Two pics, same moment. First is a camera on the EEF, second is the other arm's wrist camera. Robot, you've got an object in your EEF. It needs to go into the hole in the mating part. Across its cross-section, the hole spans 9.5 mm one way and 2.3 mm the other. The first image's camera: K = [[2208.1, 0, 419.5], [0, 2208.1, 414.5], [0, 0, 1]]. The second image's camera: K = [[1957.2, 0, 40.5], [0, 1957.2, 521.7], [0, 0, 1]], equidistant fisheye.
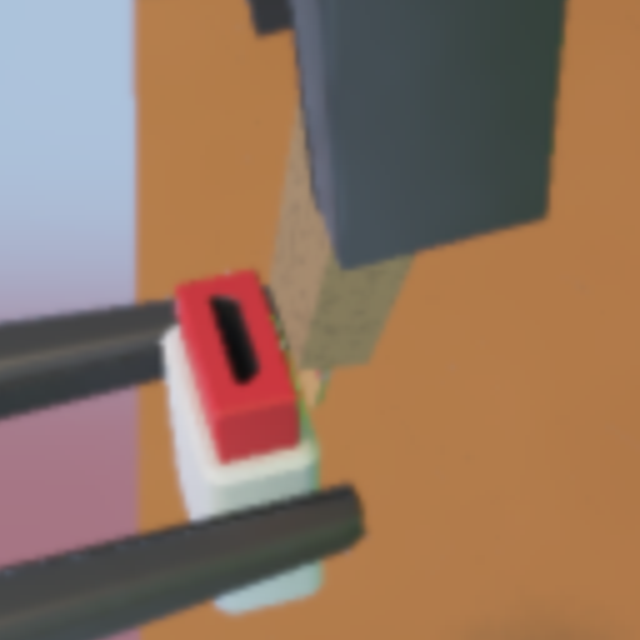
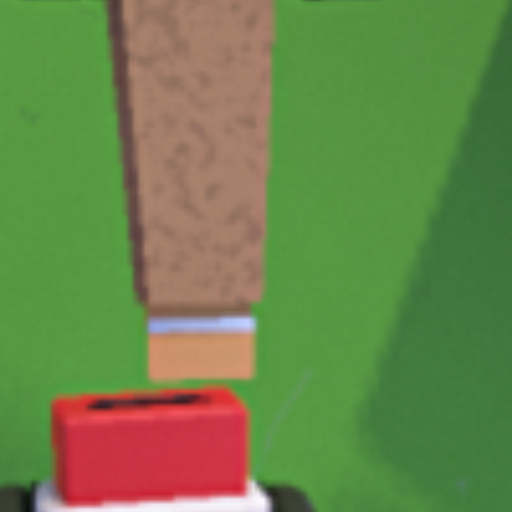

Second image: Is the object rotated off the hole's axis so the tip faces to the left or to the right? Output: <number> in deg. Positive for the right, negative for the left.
1
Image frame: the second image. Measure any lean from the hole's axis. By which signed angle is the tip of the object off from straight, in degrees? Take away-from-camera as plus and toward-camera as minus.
-12°
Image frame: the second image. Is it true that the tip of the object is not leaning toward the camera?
No
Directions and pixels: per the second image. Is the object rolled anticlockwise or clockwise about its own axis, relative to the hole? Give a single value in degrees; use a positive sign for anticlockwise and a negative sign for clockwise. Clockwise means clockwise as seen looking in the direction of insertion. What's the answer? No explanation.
0
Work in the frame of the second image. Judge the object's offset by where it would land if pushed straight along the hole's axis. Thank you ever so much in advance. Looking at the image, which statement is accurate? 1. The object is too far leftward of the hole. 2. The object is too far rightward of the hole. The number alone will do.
2
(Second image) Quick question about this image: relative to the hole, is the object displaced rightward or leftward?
It's displaced rightward.
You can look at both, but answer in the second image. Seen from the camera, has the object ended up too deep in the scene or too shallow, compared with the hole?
Too deep
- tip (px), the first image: (304, 370)
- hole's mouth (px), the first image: (235, 337)
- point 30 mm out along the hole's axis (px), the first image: (214, 71)
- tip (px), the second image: (200, 379)
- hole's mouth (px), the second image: (148, 401)
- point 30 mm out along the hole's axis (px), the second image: (140, 5)
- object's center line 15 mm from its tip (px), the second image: (194, 188)
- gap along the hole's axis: 0.3 mm
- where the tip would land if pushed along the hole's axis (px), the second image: (200, 383)
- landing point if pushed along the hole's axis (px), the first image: (304, 373)
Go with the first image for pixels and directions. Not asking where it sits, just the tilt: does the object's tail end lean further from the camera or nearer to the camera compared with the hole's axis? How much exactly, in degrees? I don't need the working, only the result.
1° further
